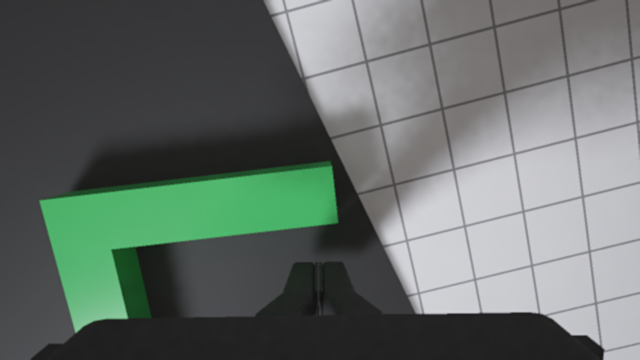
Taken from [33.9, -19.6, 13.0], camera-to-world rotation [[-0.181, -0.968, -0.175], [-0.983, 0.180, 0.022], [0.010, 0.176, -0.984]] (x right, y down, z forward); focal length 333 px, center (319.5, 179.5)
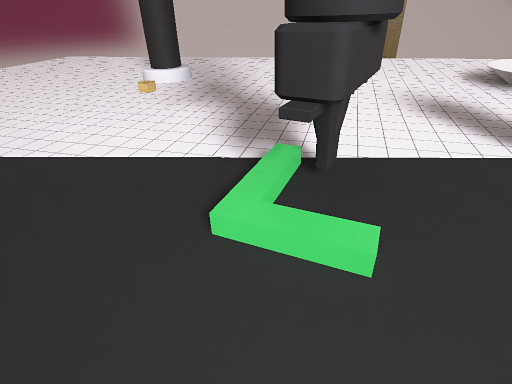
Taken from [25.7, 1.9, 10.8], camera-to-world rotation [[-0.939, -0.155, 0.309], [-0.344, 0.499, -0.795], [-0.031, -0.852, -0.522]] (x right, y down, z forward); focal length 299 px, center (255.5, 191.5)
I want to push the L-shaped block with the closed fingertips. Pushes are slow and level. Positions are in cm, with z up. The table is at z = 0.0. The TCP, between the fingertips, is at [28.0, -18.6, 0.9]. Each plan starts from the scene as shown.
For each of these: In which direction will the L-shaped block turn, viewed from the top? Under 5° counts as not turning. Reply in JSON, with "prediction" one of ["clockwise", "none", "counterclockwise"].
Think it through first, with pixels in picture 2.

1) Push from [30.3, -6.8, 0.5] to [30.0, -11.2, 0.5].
Center of mass: [278, 199]
Path: [234, 273] to [270, 219]
Looking along the push, its line passes 0.1 cm right of the center of mass.
That leaves almost no lever to turn it.
Answer: {"prediction": "none"}

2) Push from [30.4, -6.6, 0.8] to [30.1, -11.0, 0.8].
Center of mass: [278, 199]
Path: [230, 270] to [267, 216]
The line of the push goes through the center of mass.
That leaves almost no lever to turn it.
Answer: {"prediction": "none"}

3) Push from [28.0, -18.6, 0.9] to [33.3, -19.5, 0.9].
Center of mass: [278, 199]
Path: [325, 162] to [263, 150]
Looking along the push, its line passes 6.0 cm right of the center of mass.
Pushing on the right turns it counterclockwise.
Answer: {"prediction": "counterclockwise"}

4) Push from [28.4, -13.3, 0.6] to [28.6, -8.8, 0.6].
Center of mass: [278, 199]
Path: [305, 202] to [282, 251]
Looking along the push, its line passes 1.5 cm left of the center of mass.
Pushing on the left turns it clockwise.
Answer: {"prediction": "clockwise"}

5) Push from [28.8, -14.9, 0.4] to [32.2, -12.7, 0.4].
Center of mass: [278, 199]
Path: [304, 191] to [244, 200]
Looking along the push, its line passes 1.0 cm right of the center of mass.
Pushing on the right turns it counterclockwise.
Answer: {"prediction": "counterclockwise"}
